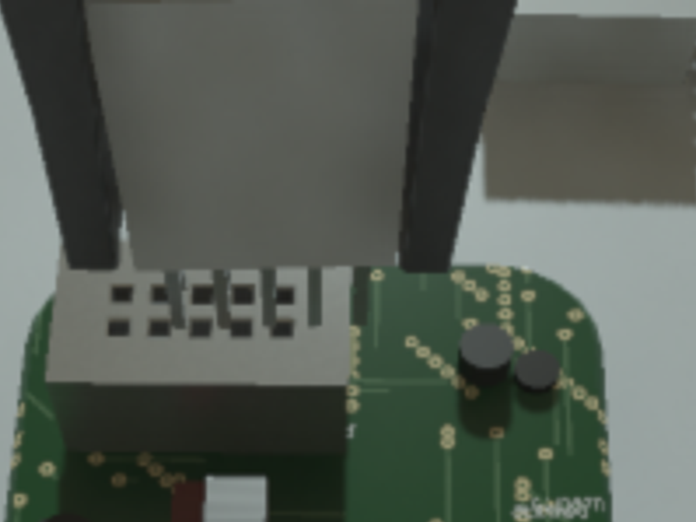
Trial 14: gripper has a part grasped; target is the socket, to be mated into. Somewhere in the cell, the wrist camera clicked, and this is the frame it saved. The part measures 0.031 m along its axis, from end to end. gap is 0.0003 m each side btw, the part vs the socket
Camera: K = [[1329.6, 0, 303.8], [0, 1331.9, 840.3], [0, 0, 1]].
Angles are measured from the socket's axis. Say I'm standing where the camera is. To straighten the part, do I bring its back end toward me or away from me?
Away
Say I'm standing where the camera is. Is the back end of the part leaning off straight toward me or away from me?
Toward
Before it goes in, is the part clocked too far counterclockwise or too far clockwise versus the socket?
counterclockwise
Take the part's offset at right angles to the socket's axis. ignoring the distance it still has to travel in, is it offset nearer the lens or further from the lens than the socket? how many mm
nearer the lens, 7.5 mm
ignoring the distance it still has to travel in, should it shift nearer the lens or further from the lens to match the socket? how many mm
further from the lens, 7.5 mm
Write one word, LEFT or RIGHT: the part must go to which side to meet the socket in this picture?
LEFT
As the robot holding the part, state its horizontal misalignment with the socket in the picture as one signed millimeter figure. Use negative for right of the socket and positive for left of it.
-5.6 mm
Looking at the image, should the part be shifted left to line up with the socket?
Yes
